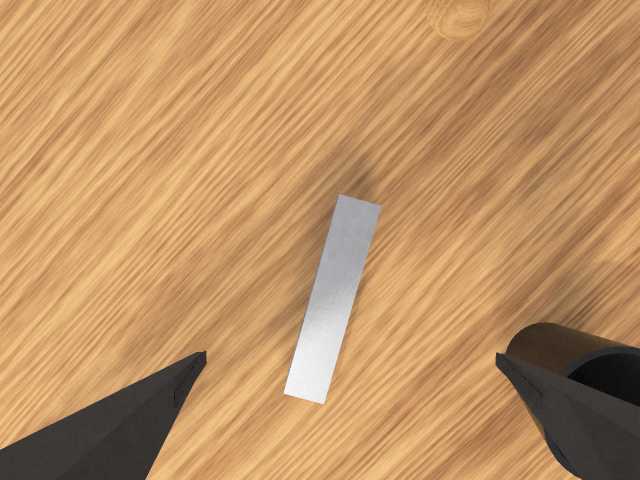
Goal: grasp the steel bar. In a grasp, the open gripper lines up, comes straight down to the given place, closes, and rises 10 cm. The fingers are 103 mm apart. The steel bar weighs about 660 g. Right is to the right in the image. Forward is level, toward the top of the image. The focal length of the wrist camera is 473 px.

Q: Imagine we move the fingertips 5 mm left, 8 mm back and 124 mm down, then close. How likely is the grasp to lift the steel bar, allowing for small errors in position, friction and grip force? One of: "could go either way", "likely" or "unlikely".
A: likely

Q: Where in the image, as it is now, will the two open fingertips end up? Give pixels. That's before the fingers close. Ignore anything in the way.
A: (248, 298) and (414, 298)

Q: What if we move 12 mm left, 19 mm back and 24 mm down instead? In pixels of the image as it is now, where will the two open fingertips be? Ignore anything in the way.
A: (193, 380) and (443, 381)

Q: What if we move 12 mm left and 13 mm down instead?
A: (182, 344) and (450, 346)
